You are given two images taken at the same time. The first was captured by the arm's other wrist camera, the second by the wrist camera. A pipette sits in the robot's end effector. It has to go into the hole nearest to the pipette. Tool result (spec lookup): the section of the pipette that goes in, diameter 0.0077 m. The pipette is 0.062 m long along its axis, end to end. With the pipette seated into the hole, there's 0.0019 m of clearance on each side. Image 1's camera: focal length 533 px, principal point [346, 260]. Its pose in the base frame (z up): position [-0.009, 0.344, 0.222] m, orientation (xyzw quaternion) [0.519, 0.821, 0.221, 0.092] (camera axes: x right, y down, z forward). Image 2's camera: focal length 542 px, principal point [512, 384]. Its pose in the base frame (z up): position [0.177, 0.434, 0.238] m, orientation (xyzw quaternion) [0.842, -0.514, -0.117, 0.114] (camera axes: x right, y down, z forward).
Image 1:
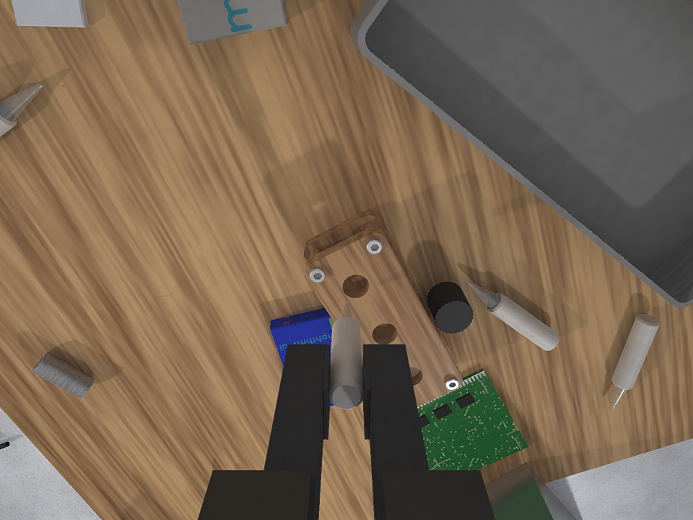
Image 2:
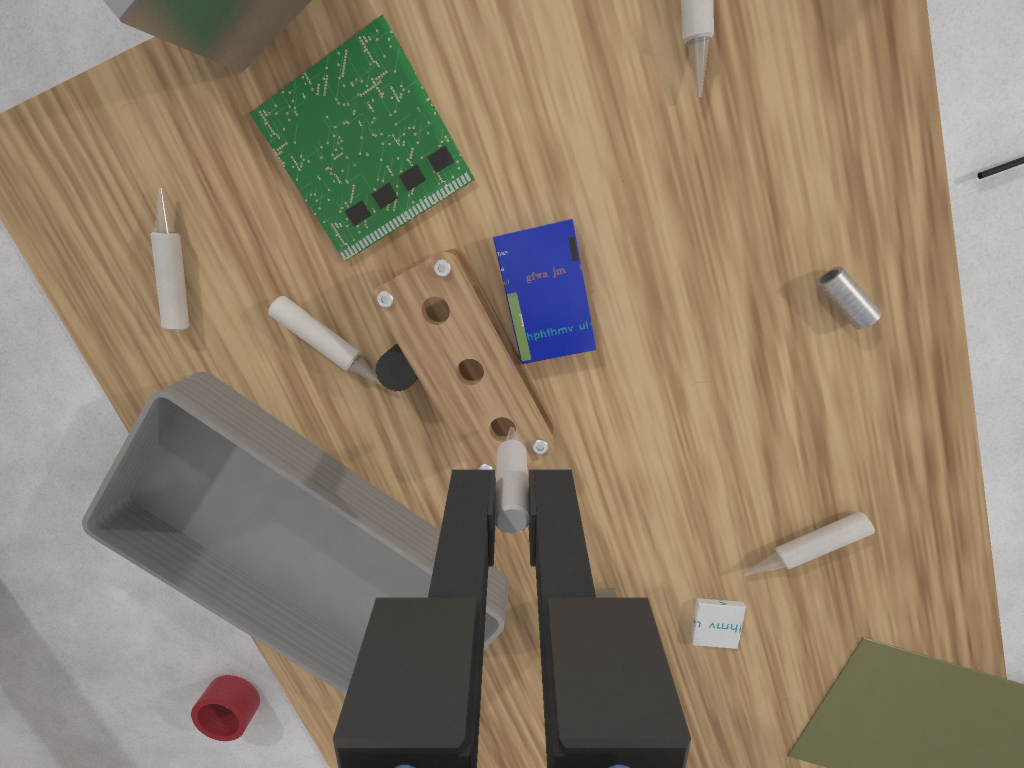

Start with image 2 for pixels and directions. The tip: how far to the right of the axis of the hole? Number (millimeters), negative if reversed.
3.7
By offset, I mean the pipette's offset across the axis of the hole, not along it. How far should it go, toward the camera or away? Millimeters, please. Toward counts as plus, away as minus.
-5.0 mm
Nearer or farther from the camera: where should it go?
farther
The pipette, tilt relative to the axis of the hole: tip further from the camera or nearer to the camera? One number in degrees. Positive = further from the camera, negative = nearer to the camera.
-4
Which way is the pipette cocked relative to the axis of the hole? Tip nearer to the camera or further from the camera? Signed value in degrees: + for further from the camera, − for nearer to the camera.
-4
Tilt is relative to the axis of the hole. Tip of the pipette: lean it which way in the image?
Right
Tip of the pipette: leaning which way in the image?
Left
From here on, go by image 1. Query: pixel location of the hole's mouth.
[355, 286]
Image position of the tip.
[346, 305]
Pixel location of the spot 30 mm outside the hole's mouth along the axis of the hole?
[363, 326]
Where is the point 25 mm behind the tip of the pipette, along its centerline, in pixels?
[346, 336]
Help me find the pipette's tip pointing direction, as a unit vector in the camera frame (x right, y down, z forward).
[0.00, -0.39, 0.92]
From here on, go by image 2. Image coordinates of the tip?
[511, 428]
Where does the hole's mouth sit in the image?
[502, 429]
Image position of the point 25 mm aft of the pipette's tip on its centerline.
[511, 459]
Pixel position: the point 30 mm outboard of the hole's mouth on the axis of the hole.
[495, 461]
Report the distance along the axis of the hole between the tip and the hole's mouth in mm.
8.0 mm
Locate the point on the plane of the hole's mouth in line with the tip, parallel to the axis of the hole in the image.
[513, 421]
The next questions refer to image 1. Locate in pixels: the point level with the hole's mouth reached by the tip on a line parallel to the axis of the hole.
[345, 295]
